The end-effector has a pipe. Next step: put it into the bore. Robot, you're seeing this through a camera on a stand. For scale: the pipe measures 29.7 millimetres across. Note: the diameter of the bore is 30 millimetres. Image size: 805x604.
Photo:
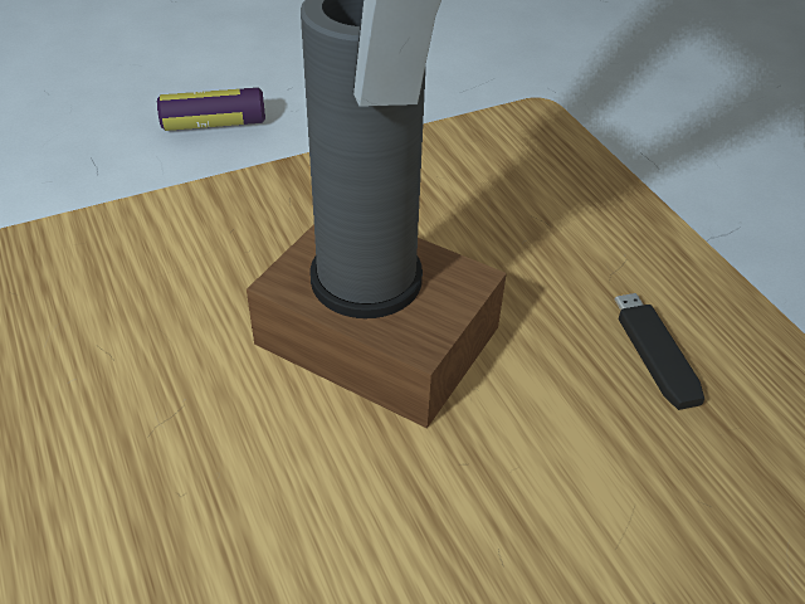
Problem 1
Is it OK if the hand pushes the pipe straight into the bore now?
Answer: Yes. It's lined up and straight, so slide it straight in.
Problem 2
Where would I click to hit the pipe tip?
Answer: (366, 268)
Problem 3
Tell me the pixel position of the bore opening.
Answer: (366, 268)
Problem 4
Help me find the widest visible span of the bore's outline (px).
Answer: 99 px
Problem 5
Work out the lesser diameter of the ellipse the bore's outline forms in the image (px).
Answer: 68 px
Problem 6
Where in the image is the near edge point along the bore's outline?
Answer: (366, 304)
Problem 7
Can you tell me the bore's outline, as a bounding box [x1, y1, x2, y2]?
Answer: [316, 236, 415, 304]
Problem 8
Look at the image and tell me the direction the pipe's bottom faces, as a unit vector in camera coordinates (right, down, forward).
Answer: [-0.02, 0.71, 0.71]
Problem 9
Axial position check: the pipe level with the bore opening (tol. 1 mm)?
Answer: Yes
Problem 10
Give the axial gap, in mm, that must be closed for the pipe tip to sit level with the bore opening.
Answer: 0 mm
